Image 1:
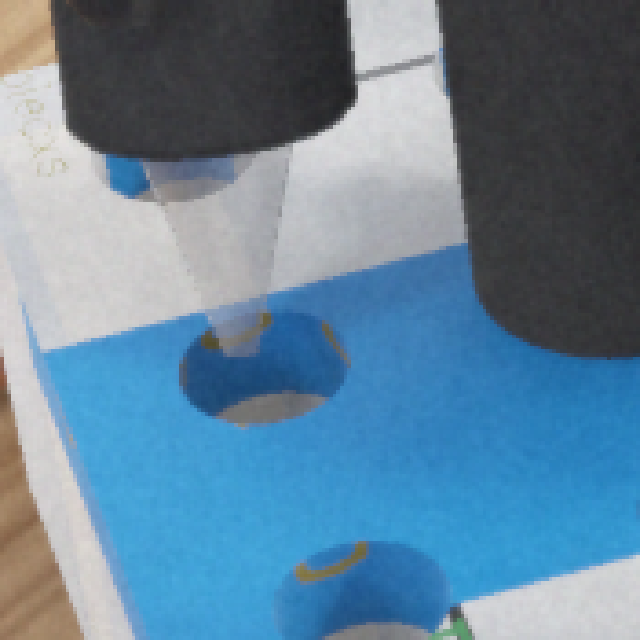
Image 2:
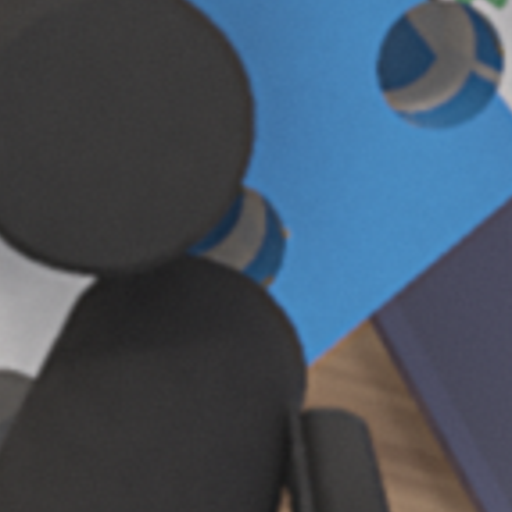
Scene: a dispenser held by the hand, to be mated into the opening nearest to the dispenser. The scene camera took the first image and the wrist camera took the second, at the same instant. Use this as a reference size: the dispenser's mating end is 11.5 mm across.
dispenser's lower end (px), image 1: (241, 352)
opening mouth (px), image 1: (264, 367)
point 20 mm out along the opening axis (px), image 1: (225, 136)
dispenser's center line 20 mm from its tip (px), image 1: (206, 67)
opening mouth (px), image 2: (220, 247)
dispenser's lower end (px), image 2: (217, 269)
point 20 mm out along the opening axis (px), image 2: (276, 323)
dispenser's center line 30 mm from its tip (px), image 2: (149, 457)
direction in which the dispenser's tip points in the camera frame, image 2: [0.20, -0.28, 0.94]
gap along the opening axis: 0.6 mm
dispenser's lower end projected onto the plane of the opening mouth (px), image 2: (216, 267)
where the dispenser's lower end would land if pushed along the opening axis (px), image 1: (242, 358)
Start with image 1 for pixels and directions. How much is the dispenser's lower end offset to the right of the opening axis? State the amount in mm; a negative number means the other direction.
-1.4
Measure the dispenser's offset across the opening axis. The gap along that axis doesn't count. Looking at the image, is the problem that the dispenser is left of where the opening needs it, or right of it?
It's left of it.
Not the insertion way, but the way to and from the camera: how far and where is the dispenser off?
1.2 mm too far from the camera
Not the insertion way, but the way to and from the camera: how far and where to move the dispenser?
1.2 mm closer to the camera
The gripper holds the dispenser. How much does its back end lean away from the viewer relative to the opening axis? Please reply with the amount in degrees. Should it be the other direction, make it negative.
23
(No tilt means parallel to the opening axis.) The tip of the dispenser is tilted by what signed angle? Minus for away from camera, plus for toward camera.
+23°
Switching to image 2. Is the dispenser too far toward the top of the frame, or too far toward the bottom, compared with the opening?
Too far toward the bottom
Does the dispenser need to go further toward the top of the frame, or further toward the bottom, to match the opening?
Further toward the top
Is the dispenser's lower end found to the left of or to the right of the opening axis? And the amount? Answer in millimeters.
left, 0.4 mm
